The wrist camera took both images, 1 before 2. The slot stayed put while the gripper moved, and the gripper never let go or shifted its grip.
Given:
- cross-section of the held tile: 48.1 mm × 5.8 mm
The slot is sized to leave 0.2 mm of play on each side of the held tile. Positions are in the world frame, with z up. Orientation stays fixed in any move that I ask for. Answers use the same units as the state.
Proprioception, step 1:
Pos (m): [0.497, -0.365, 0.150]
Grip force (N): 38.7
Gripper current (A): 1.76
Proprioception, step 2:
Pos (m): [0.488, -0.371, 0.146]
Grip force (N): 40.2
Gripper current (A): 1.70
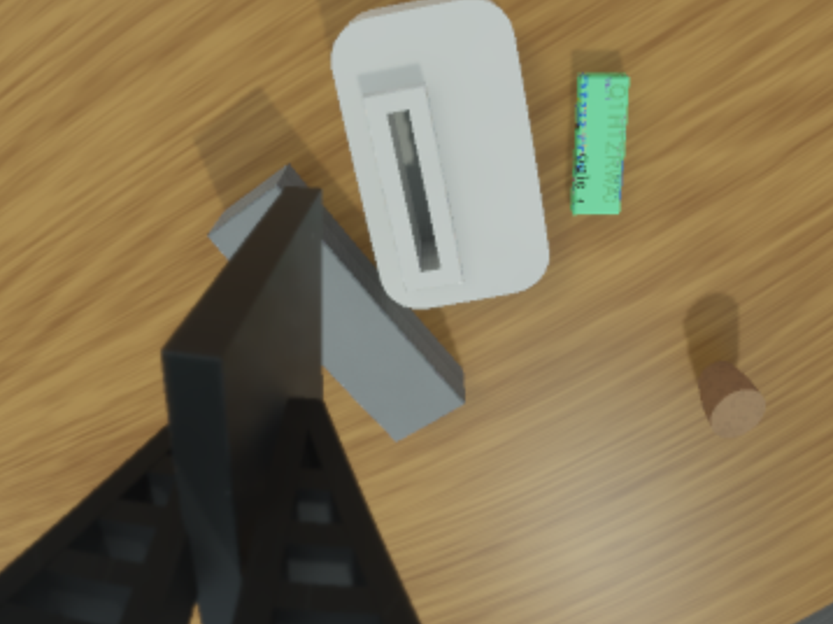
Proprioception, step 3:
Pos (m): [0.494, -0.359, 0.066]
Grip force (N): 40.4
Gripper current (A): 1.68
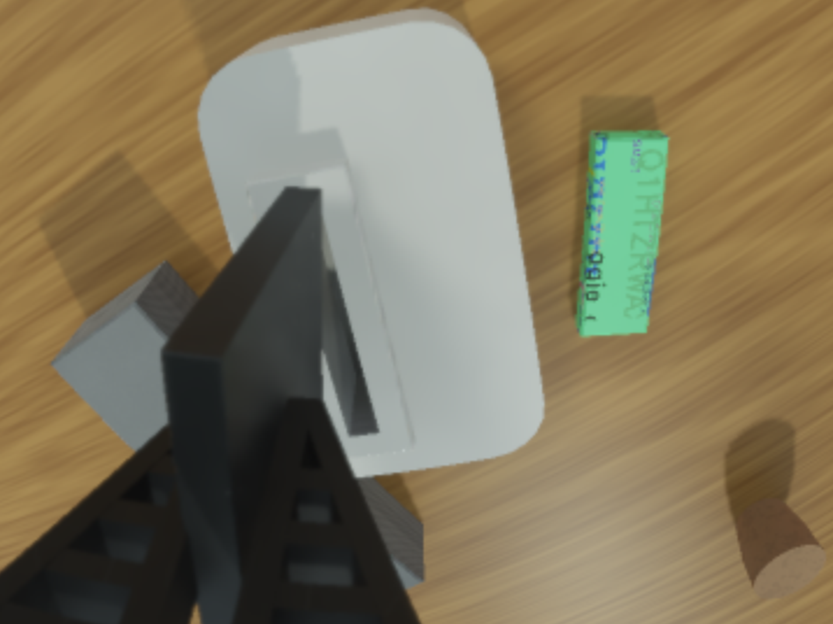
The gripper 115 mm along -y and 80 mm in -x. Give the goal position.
[0.414, -0.474, 0.066]
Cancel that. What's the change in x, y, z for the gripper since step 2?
[0.006, 0.012, -0.080]
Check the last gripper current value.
1.68 A
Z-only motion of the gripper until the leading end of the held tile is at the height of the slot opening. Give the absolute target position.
[0.494, -0.359, 0.058]
